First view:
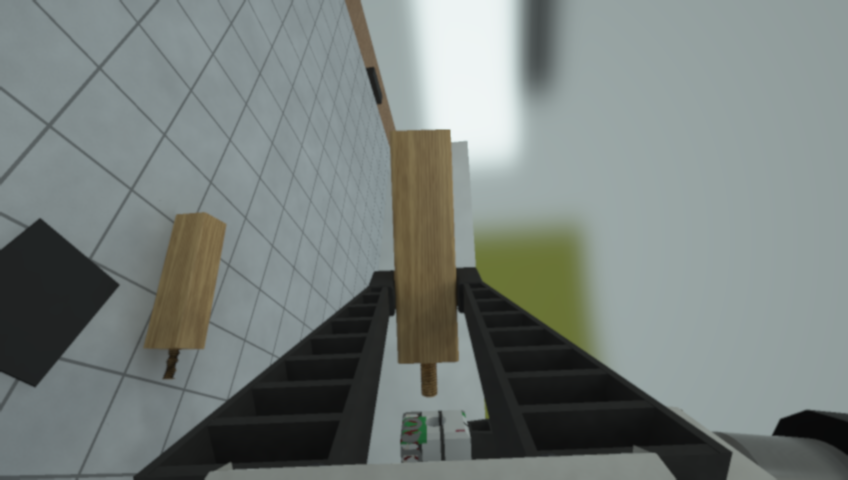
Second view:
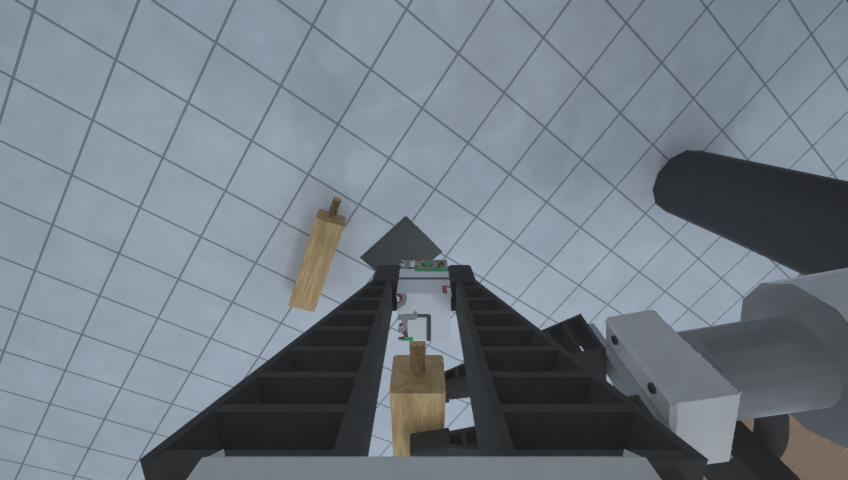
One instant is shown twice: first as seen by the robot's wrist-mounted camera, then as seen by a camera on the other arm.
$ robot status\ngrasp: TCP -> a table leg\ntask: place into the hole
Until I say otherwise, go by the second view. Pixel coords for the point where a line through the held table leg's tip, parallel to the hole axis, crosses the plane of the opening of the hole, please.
(417, 320)

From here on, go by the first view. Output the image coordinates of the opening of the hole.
(434, 420)

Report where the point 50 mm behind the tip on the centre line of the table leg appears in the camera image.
(425, 288)

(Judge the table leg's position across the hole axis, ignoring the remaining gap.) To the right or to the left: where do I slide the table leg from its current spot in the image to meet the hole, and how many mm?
To the right, 2.0 mm

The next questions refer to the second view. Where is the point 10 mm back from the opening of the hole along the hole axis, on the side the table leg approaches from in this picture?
(422, 340)

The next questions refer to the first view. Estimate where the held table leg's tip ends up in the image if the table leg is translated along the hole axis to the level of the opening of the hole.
(430, 417)

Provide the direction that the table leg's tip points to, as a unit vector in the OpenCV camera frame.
[0.04, 1.00, 0.05]

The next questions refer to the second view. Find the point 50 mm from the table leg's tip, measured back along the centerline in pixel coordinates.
(418, 416)

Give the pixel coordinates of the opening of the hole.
(422, 322)

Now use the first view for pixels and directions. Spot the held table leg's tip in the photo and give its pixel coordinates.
(429, 393)

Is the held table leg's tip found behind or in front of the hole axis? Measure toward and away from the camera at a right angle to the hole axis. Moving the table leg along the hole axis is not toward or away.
behind

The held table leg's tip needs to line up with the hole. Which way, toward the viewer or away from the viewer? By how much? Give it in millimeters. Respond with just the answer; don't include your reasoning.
toward, 2.4 mm

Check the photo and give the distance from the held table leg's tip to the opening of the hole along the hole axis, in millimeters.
11.5 mm

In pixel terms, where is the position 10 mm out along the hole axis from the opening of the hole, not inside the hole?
(434, 399)

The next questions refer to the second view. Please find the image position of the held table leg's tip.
(417, 340)

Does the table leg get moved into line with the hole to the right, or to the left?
right

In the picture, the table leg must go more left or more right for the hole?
More right
